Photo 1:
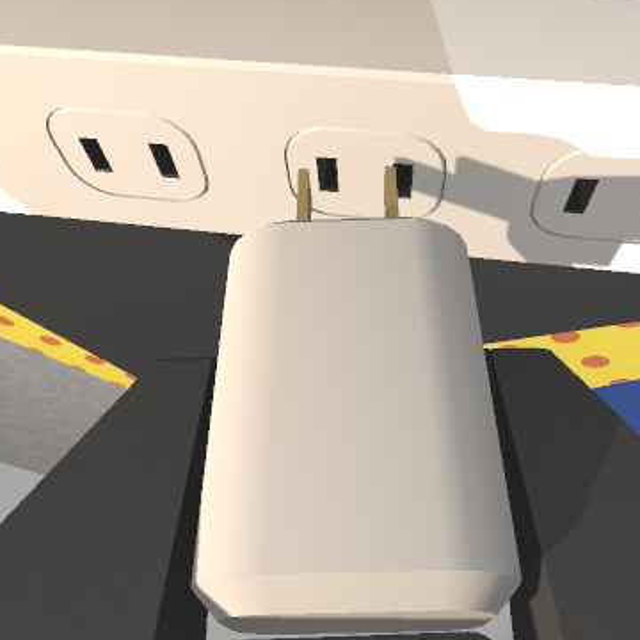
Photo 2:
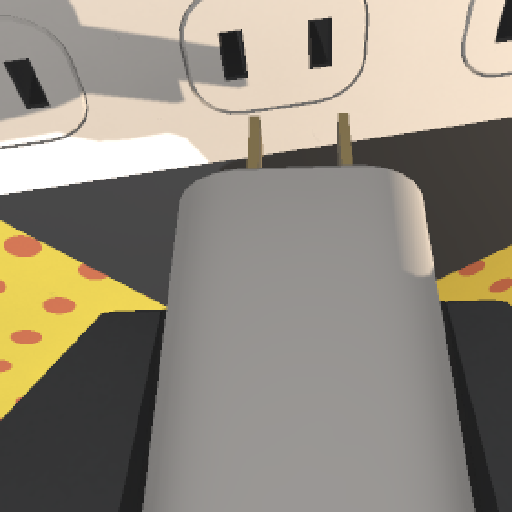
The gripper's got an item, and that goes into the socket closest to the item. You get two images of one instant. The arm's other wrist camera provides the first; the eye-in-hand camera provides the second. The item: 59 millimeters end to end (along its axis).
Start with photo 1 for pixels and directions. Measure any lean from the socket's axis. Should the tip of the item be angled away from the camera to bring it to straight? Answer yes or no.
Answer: no

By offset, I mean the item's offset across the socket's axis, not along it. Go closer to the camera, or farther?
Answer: Farther.

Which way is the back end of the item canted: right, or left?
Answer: It's canted right.

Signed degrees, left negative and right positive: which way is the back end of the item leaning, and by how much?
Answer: +8.9°

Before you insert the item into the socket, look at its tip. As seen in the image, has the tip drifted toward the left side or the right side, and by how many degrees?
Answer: The left side, 8.9 degrees

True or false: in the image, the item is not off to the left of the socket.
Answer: False

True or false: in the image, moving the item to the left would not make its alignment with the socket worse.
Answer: False

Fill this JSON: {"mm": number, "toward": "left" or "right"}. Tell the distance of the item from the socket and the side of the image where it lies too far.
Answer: {"mm": 2.7, "toward": "left"}
